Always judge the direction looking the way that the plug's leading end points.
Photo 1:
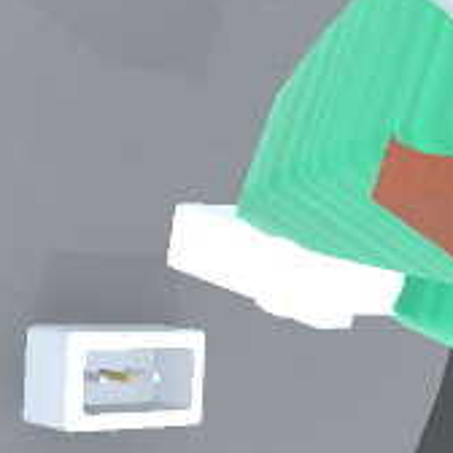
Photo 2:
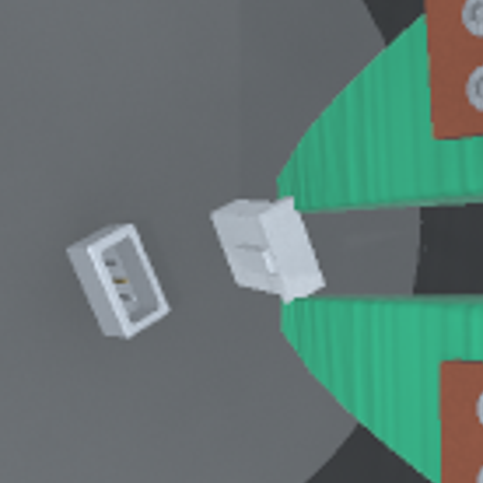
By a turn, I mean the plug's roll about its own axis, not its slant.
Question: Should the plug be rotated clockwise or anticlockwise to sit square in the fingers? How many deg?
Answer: Clockwise, 24 degrees
